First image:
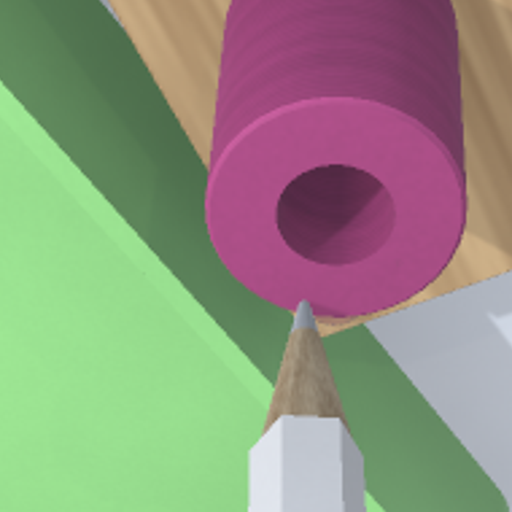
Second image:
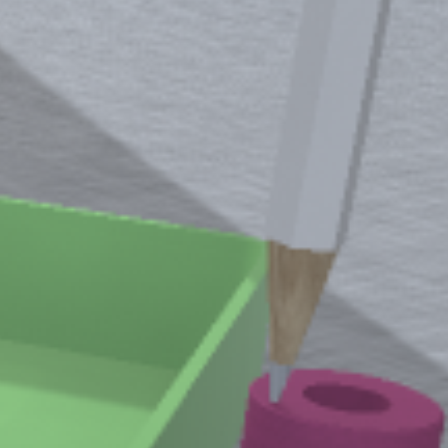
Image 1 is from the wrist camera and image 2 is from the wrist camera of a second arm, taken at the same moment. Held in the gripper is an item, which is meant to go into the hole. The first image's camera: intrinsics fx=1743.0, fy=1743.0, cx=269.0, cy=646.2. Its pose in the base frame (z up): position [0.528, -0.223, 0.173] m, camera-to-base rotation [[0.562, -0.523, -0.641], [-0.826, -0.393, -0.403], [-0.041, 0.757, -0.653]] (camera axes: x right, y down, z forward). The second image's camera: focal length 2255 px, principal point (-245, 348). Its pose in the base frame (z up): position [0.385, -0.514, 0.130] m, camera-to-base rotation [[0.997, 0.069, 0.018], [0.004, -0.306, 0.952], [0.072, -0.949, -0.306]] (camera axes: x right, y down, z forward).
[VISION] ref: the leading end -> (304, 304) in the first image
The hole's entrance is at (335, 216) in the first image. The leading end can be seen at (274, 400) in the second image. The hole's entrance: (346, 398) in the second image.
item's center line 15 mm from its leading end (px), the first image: (306, 420)
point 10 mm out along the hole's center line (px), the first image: (333, 291)
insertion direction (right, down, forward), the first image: [0.04, -0.76, 0.65]
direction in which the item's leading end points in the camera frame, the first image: [0.00, -0.76, 0.65]
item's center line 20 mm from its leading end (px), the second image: (305, 230)
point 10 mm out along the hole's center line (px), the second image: (360, 314)
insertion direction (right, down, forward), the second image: [-0.07, 0.95, 0.31]
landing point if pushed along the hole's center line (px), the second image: (274, 402)
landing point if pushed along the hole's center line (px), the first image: (304, 303)

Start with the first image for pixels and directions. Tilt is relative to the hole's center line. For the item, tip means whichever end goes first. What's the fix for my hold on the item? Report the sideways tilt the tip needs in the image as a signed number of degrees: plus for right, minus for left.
2°

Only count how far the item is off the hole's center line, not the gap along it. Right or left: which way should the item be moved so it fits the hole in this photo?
right

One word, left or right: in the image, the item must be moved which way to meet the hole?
right

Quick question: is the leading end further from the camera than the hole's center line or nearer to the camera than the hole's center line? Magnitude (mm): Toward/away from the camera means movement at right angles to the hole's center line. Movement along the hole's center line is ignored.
9.2 mm further

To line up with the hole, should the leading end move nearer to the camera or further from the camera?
nearer

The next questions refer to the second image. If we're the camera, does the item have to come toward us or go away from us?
away from us

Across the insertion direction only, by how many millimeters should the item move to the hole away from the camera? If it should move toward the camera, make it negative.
+5.4 mm
